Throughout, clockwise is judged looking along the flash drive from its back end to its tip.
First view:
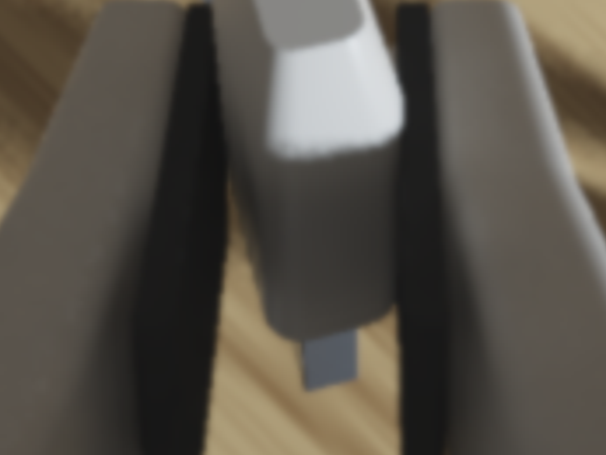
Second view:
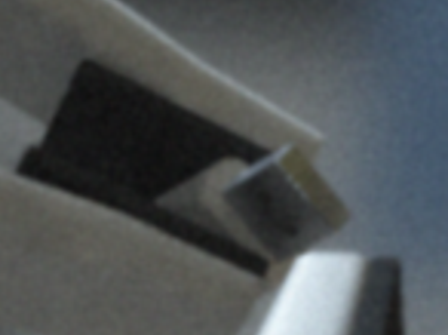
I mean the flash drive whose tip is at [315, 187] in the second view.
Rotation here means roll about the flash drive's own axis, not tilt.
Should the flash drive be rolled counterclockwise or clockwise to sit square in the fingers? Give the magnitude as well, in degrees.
Clockwise, 15.8°

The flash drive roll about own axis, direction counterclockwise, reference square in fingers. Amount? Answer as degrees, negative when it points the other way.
15.8
